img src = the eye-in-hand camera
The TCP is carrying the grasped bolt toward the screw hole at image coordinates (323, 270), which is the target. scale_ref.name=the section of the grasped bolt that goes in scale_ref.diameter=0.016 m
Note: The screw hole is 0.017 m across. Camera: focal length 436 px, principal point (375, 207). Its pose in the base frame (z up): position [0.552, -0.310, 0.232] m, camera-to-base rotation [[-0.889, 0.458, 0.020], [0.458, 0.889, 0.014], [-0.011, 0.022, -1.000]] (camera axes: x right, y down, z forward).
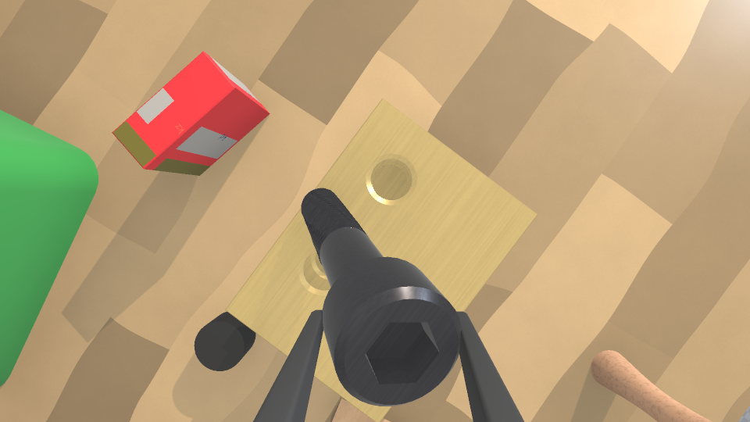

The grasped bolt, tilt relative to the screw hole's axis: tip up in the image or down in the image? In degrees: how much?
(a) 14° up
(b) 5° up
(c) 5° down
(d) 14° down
a
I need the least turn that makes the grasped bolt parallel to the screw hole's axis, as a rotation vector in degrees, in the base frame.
[20, 8, 0]
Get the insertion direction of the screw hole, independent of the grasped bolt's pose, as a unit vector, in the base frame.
[0.00, 0.00, -1.00]
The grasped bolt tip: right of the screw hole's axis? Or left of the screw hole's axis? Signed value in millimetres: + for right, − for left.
-0.5
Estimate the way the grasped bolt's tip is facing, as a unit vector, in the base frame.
[0.13, -0.34, -0.93]
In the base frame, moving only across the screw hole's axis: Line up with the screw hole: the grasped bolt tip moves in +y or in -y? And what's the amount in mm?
+y, 23.6 mm
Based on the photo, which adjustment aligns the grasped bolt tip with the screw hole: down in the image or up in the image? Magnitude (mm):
Down, 26.3 mm
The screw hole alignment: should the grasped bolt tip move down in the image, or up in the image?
Down
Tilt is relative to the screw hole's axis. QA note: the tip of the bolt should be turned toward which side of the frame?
Right
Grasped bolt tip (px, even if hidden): (320, 206)
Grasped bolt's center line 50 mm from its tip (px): (345, 251)
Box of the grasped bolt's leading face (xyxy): [302, 188, 338, 224]
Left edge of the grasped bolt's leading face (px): (302, 208)
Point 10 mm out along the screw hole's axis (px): (320, 274)
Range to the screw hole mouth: 18.3 cm
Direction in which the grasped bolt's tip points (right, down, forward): [-0.26, -0.26, 0.93]
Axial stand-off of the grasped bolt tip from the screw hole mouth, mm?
Unclear from nearly end-on: roughly 0 to 9 mm. A look from the side would settle it.
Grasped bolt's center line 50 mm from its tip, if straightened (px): (296, 210)
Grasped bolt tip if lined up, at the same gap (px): (321, 272)
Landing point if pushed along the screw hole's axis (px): (322, 206)
